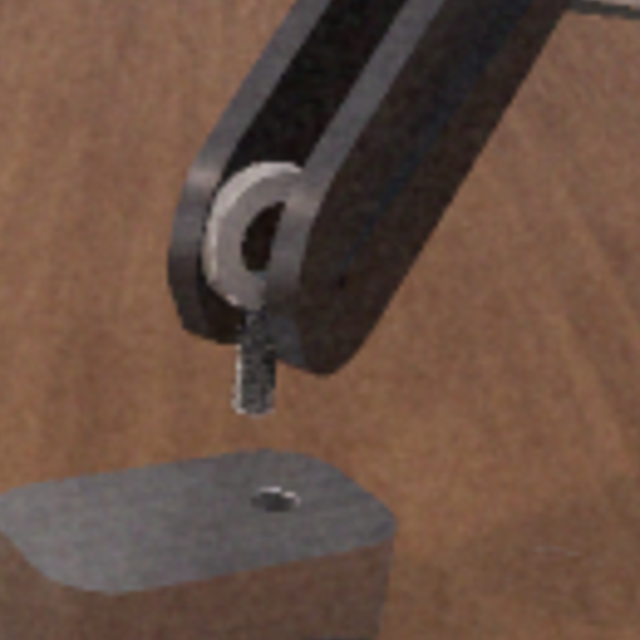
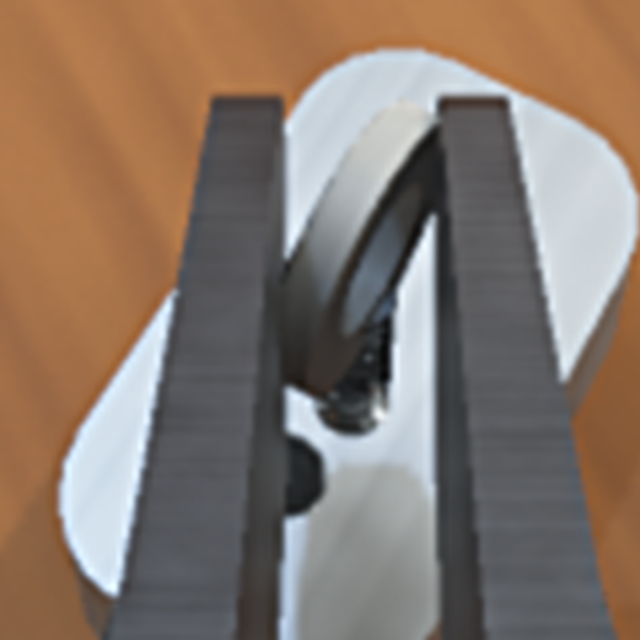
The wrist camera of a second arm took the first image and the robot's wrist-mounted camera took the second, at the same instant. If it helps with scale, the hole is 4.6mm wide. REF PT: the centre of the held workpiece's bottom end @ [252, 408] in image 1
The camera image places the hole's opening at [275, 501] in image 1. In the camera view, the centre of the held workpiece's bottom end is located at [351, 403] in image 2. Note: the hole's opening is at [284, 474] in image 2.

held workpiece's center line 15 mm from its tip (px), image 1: [267, 259]
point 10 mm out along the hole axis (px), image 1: [287, 406]
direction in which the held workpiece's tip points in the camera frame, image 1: [-0.05, 0.94, 0.35]
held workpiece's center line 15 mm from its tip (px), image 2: [358, 268]
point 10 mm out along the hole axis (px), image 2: [281, 397]
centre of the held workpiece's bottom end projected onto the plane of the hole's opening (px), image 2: [350, 471]
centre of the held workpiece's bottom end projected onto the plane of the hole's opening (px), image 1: [242, 490]
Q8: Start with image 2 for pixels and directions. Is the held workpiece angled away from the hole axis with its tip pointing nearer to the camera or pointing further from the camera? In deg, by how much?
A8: 0 deg
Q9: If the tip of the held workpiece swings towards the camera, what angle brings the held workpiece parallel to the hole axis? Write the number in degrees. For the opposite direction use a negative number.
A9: 0
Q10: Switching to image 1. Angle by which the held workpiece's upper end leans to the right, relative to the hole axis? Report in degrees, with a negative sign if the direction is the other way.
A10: -1
